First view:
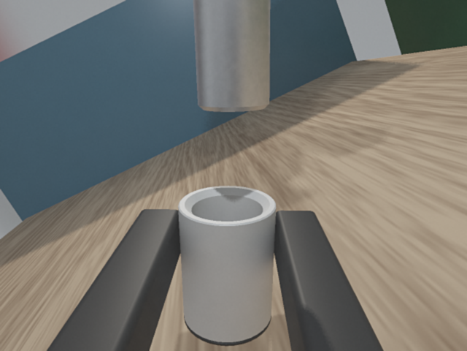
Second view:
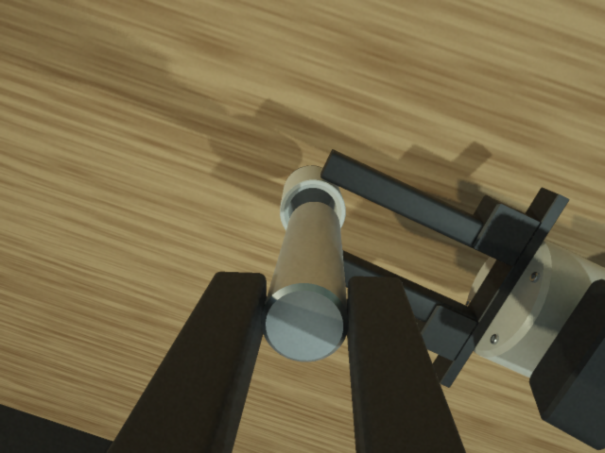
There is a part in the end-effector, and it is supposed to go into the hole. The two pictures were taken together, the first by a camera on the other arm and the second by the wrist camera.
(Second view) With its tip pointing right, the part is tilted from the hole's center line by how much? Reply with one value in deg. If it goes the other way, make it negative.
+3

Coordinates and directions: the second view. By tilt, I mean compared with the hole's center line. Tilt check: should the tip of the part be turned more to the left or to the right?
left

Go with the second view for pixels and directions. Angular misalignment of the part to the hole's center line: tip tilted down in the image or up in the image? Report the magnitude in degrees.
0°

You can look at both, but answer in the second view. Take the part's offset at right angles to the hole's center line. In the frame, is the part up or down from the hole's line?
It's up from the line in the frame.
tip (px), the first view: [233, 108]
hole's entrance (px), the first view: [227, 202]
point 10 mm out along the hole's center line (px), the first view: [227, 171]
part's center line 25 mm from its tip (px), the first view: [231, 12]
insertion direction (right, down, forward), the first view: [0.00, 0.95, 0.33]
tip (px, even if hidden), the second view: [314, 225]
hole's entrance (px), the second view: [312, 212]
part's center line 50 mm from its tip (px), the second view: [309, 274]
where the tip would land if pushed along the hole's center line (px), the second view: [312, 208]
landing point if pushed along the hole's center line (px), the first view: [233, 201]

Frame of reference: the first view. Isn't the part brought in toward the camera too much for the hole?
No
